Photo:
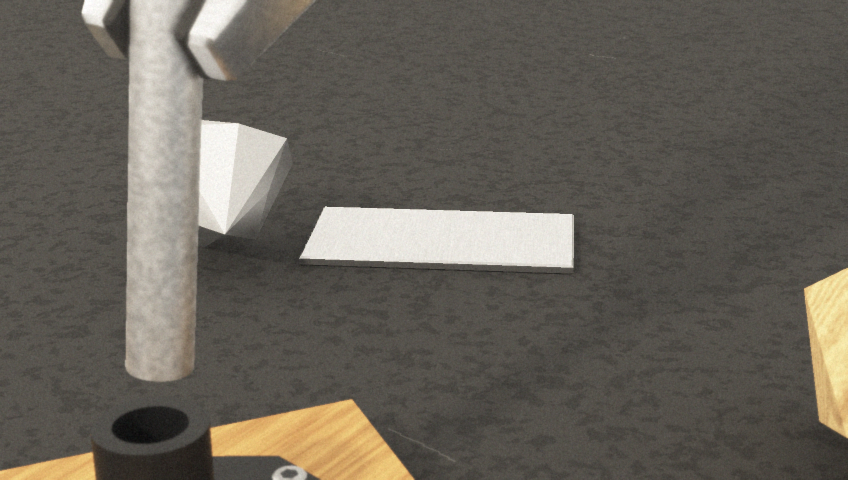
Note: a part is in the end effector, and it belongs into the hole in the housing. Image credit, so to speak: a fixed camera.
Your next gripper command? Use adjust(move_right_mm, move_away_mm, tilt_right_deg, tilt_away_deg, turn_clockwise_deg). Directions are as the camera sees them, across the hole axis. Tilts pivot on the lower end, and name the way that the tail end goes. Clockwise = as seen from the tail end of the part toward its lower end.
adjust(-2.4, 1.6, -6, -1, 0)
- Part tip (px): (159, 366)
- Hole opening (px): (150, 424)
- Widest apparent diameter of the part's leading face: 68 px
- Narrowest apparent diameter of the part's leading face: 28 px
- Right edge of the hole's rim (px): (189, 420)
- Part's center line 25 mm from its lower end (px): (163, 227)
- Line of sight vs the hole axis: 61.1°
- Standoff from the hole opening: 12 mm
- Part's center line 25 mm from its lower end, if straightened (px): (147, 229)
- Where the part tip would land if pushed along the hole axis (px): (165, 427)
